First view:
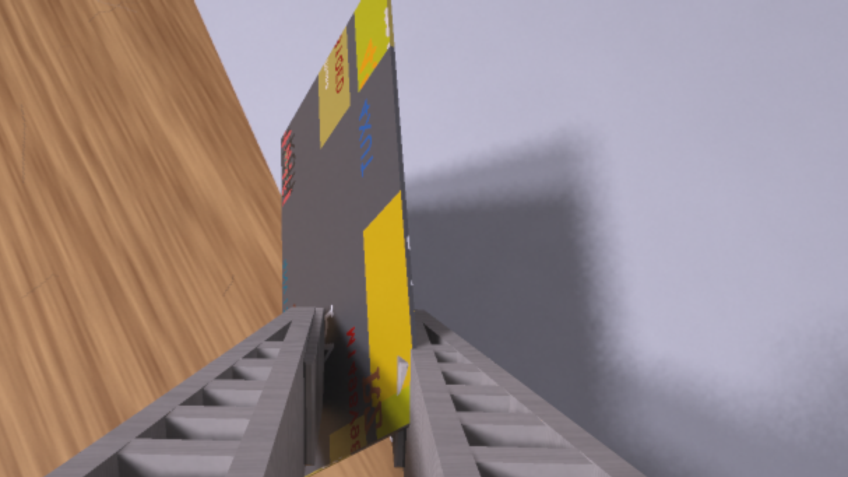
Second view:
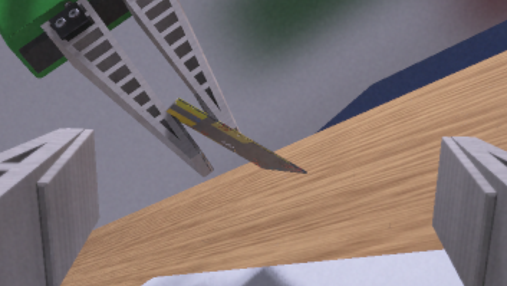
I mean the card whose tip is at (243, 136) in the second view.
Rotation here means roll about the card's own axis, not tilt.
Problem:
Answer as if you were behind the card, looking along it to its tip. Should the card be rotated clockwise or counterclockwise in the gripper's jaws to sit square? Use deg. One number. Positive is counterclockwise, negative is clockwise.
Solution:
25
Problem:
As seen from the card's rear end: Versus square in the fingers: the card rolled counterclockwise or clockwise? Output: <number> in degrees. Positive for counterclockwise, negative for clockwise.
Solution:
-25
